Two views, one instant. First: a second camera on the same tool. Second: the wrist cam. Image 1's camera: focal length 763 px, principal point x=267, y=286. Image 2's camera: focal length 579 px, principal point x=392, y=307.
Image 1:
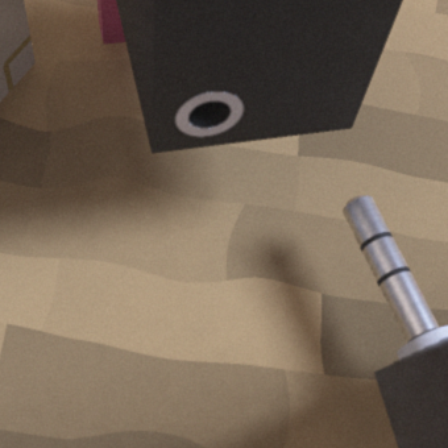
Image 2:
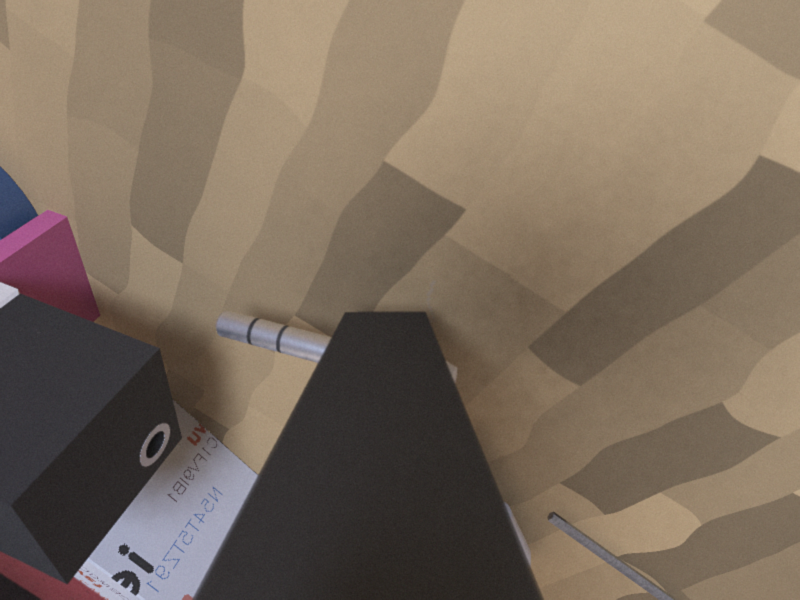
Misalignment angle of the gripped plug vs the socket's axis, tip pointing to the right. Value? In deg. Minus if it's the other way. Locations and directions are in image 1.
-7
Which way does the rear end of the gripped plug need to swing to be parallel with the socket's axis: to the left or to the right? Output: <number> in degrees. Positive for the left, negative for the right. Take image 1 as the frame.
7
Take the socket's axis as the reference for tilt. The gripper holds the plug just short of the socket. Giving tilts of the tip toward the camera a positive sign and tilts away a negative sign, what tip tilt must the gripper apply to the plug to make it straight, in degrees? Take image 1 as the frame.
-3°
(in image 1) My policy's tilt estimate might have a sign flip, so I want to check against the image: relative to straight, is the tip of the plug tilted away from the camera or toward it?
The tip is tilted toward the camera.
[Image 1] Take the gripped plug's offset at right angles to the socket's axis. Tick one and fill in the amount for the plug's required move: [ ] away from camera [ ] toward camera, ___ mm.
Toward camera, 29 mm
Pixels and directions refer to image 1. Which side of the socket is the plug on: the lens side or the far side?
the far side
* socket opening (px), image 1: x=209, y=114
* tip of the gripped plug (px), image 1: x=355, y=201
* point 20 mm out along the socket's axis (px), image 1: x=238, y=220
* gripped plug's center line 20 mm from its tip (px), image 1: x=401, y=292
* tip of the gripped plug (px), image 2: x=221, y=322
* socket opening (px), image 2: x=155, y=444
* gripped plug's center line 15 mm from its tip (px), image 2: x=277, y=337
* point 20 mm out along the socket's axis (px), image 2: x=225, y=474
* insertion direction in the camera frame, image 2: [-0.93, -0.32, 0.18]
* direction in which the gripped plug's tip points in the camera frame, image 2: [-0.94, -0.22, 0.27]
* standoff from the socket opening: 8 mm
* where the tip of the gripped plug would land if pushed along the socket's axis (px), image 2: x=190, y=311
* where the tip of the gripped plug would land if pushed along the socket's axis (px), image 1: x=343, y=165
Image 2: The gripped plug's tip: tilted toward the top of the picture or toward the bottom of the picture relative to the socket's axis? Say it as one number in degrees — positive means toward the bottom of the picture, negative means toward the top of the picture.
4
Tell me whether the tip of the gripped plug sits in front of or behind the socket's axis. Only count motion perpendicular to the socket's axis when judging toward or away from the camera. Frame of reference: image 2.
in front
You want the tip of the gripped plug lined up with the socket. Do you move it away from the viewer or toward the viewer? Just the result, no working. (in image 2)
away
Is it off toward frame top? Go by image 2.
Yes
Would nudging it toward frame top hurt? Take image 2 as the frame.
Yes
